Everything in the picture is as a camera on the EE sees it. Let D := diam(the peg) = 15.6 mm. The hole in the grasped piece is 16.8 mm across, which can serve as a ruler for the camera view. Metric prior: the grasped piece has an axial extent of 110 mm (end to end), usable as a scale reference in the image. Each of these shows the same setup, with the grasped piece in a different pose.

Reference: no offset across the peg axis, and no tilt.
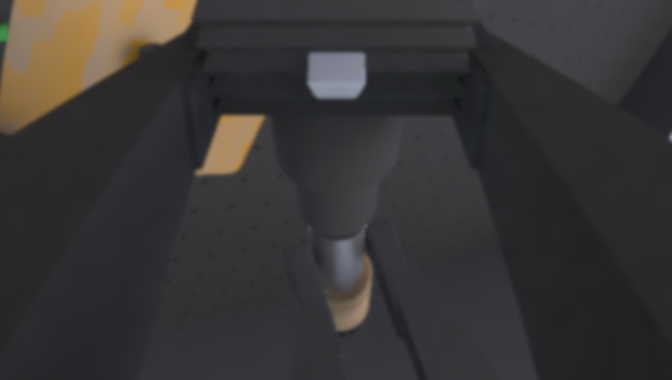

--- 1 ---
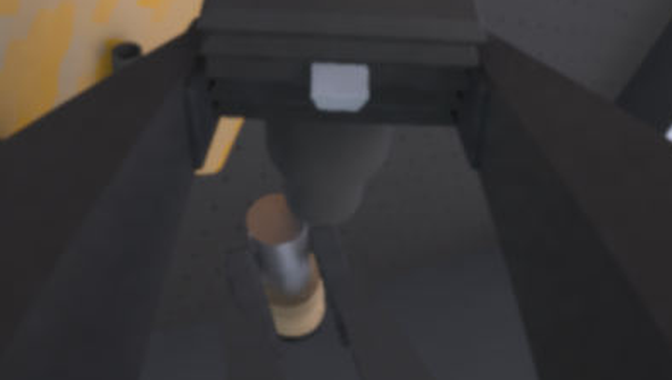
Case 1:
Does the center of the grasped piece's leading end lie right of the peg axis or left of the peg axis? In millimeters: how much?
right, 13 mm
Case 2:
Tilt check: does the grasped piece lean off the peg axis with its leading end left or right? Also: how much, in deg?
left, 3°
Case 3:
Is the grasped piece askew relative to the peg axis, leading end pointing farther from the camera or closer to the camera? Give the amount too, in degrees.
farther, 4°
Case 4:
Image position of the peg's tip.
x=276, y=219
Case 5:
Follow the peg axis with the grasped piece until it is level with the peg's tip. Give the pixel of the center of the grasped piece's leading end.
x=322, y=197

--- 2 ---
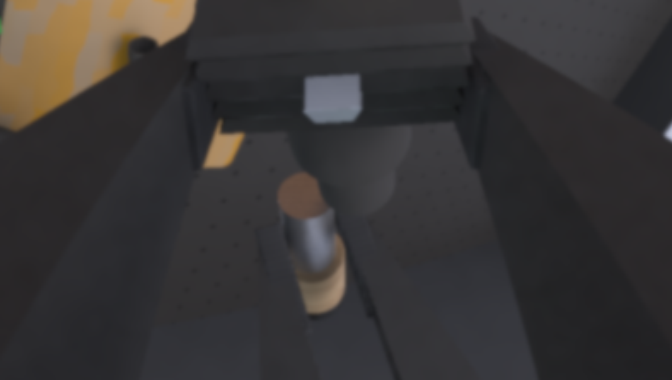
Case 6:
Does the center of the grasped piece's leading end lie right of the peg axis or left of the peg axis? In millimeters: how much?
right, 14 mm
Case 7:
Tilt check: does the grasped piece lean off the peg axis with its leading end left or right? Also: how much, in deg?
right, 5°
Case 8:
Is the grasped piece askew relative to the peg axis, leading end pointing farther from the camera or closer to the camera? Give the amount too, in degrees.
farther, 7°
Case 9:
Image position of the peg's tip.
x=306, y=195
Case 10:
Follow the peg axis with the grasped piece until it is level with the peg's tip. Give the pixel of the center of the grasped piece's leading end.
x=355, y=196
